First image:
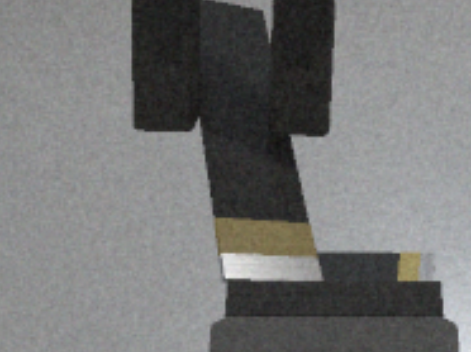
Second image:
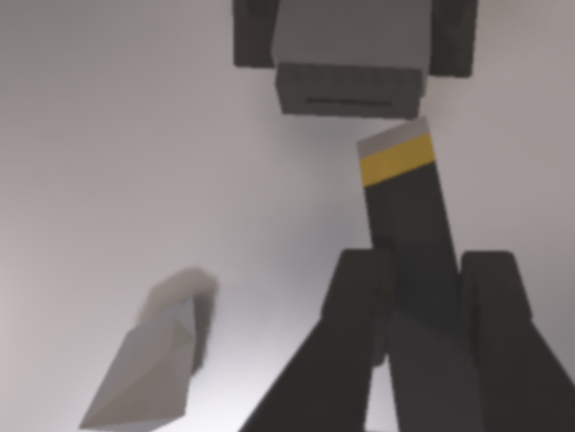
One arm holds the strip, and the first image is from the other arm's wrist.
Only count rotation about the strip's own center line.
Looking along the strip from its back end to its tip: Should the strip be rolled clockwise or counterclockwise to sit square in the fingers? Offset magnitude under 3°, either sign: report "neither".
Clockwise
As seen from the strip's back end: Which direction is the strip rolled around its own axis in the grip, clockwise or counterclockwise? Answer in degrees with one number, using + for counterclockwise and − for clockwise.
26
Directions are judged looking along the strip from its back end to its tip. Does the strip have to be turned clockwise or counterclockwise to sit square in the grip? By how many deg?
Clockwise, 26°
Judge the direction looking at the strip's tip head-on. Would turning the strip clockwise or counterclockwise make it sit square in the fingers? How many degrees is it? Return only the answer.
Counterclockwise, 26°
